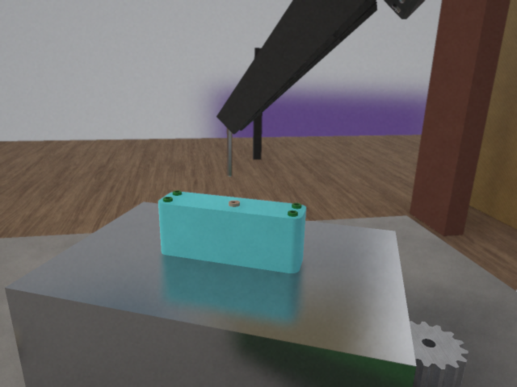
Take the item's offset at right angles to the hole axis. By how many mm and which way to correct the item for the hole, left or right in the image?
2.6 mm right
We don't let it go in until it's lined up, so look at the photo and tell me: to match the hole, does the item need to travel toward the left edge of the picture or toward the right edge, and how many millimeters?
Toward the right edge, 2.6 mm
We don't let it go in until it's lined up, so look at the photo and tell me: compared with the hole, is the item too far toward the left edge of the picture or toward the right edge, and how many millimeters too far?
Toward the left edge, 2.6 mm
